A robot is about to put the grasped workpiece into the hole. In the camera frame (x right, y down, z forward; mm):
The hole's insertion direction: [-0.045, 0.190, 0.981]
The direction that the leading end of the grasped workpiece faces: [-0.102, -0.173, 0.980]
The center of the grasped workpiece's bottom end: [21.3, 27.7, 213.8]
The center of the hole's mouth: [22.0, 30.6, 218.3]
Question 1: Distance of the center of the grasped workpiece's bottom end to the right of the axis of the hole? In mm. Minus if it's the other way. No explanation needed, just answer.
-0.9
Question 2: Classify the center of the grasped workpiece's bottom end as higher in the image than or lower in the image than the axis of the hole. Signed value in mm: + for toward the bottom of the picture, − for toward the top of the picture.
-1.9
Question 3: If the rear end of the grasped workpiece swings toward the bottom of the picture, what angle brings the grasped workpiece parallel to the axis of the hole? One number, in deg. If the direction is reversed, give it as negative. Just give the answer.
-21
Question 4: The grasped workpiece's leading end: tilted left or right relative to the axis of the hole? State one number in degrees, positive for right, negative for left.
-3
